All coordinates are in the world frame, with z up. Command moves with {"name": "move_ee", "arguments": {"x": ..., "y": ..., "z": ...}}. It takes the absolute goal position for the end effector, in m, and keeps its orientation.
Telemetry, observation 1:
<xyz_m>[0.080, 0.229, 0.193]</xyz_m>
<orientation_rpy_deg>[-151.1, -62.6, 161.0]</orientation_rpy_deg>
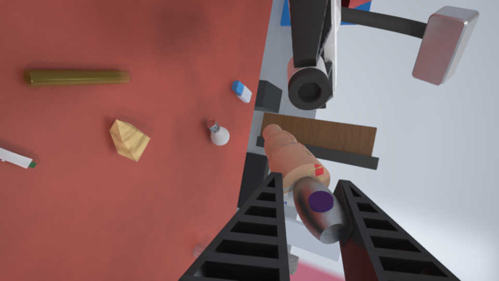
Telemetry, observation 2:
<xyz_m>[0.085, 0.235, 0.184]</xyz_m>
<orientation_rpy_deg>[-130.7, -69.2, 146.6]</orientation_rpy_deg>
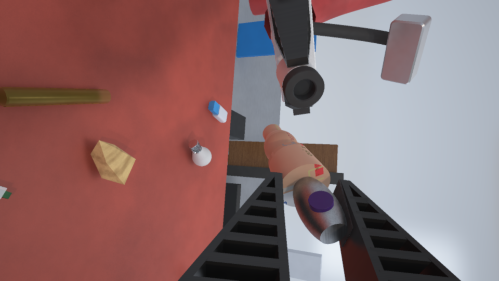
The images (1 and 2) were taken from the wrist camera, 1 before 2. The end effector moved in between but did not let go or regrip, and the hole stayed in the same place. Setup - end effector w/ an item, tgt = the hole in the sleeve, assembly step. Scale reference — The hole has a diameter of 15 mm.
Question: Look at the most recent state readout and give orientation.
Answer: [-130.7, -69.2, 146.6]
